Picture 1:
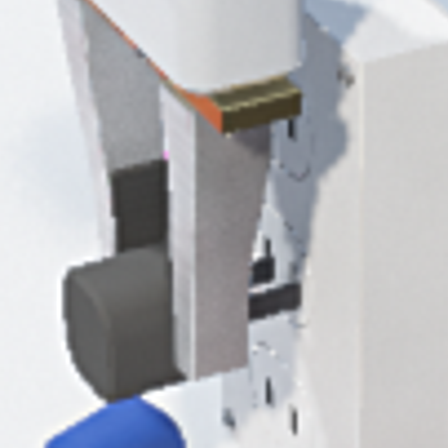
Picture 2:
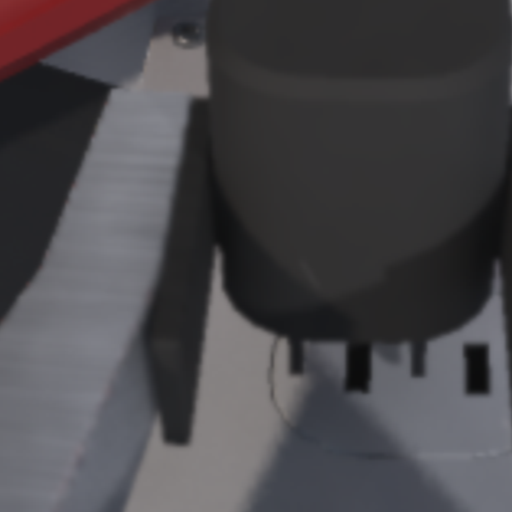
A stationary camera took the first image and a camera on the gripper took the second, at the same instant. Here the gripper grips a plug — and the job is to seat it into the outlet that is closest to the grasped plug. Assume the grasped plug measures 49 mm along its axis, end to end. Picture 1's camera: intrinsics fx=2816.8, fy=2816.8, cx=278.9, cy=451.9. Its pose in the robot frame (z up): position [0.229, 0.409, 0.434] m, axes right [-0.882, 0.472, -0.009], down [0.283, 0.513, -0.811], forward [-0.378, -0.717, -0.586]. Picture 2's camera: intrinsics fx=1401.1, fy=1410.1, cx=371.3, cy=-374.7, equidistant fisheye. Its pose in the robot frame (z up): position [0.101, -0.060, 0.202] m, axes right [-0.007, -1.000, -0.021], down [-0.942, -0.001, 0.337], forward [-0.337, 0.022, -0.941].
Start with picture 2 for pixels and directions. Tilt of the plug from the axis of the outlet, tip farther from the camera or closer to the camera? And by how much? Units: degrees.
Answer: 0.2° farther
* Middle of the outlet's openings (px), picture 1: [279, 264]
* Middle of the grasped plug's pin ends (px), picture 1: [288, 280]
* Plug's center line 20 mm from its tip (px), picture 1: [206, 303]
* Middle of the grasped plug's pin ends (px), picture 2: [357, 357]
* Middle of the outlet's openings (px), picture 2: [417, 367]
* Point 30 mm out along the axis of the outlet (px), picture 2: [430, 165]
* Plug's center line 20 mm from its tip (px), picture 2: [358, 228]
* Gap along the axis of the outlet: 1 mm
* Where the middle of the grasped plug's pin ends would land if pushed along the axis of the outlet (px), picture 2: [357, 364]
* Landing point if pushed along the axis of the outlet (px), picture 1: [293, 279]
